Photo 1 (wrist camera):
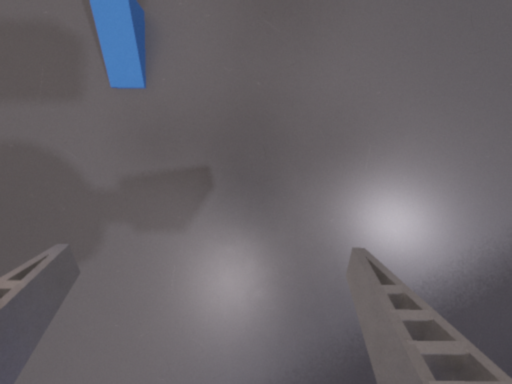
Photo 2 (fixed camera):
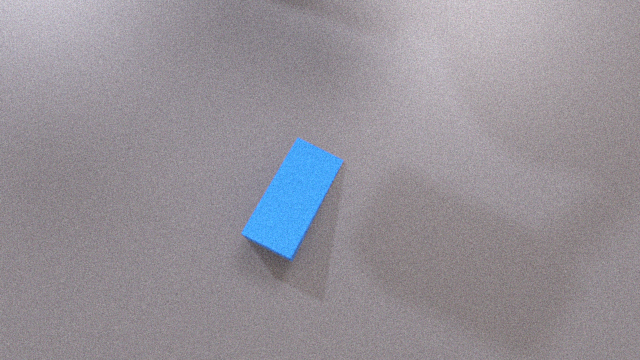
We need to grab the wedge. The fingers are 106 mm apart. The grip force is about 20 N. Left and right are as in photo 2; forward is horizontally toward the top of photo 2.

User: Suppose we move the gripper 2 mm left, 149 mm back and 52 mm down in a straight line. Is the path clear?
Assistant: Yes
